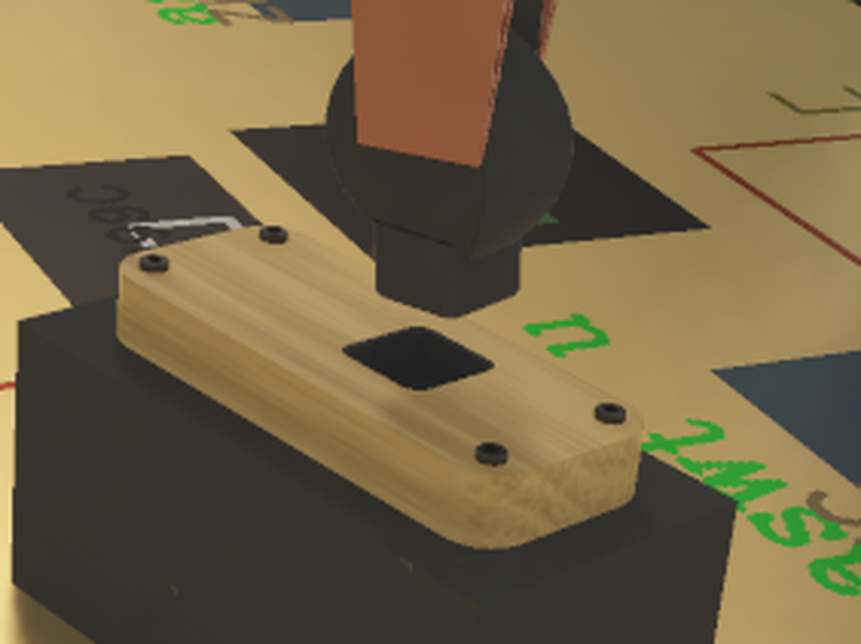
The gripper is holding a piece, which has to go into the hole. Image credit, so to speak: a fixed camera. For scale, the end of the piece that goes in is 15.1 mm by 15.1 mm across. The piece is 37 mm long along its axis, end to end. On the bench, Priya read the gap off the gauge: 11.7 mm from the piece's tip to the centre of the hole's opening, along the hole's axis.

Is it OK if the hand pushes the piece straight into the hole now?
No. Swing the piece's top 5° right and 2° toward the camera, pivoting on its lower end. Roll it 5° clockwise, as seen from its top. Shift the piece 3 mm left and 4 mm away from the camera. Then slide it straight in.
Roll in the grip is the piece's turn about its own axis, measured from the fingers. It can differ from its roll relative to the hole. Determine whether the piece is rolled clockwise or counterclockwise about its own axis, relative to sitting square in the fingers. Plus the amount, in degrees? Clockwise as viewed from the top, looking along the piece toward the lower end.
clockwise, 27°
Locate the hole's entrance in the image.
(418, 357)
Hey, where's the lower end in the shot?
(447, 293)
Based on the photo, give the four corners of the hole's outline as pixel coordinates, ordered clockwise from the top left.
(338, 349), (421, 325), (498, 366), (415, 392)
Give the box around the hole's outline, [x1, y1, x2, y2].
[338, 325, 498, 392]
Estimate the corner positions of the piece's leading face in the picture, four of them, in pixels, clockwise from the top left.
(372, 293), (444, 266), (522, 292), (451, 321)
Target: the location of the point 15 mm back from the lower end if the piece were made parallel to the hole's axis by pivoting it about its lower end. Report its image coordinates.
(459, 189)
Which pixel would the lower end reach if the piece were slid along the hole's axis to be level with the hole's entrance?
(439, 371)
